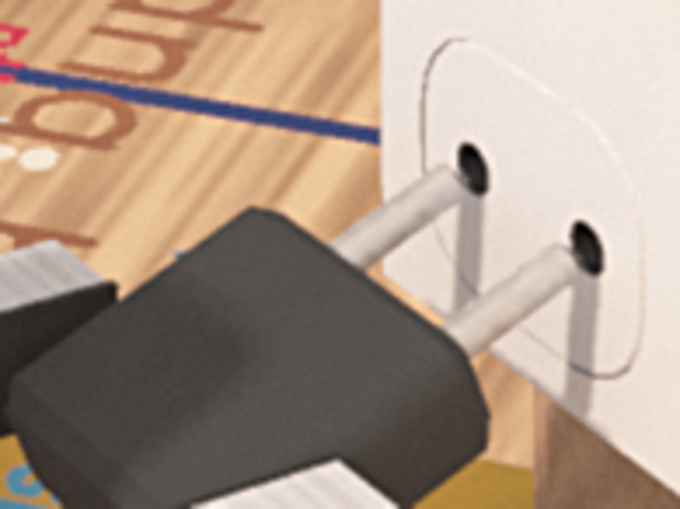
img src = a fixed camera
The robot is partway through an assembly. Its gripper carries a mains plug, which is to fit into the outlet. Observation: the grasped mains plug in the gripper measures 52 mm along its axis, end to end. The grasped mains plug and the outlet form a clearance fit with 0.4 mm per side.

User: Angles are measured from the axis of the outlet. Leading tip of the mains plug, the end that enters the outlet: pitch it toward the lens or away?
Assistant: Away

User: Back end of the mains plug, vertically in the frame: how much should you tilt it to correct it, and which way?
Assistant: 16°, up

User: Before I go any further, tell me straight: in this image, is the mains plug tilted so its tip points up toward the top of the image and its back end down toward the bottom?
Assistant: Yes
